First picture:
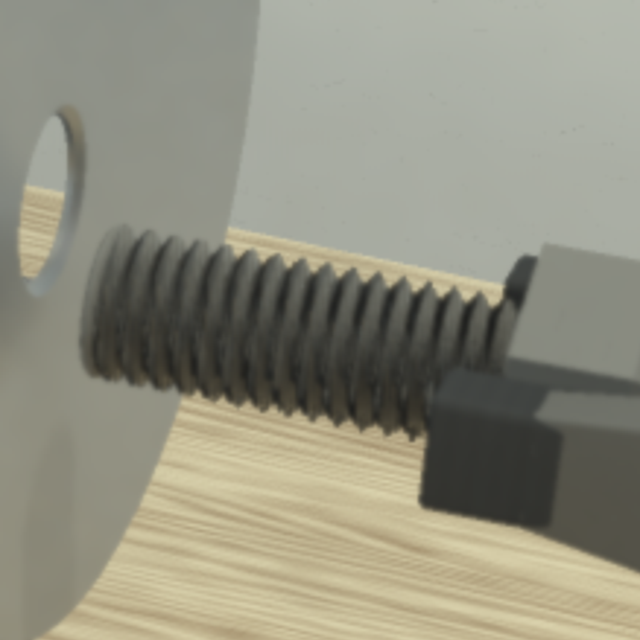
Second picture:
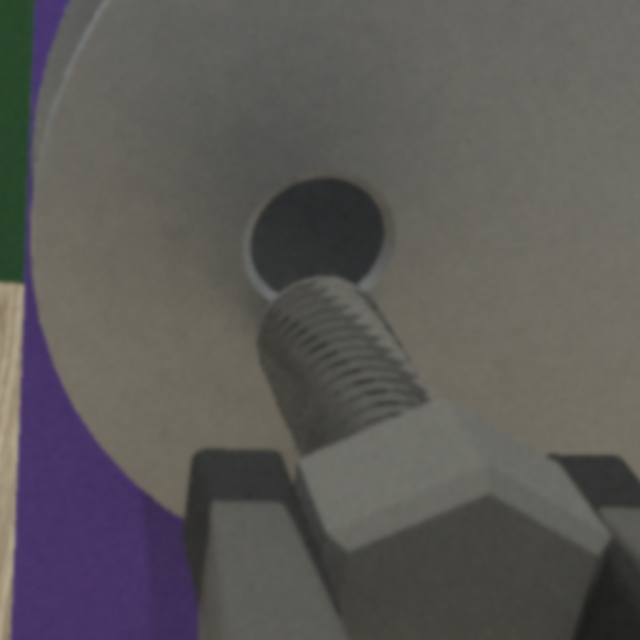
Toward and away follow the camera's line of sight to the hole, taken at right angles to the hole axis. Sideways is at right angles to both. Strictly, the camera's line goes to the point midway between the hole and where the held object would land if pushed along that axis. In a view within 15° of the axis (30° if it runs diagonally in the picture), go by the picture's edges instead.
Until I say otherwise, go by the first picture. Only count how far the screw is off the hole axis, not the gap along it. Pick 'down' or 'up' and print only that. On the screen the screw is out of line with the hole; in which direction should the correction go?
up
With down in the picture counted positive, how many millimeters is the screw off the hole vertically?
9 mm
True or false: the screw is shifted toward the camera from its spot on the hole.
False
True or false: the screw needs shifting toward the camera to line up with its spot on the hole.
True
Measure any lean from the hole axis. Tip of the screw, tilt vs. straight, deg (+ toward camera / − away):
3°
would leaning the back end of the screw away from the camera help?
no
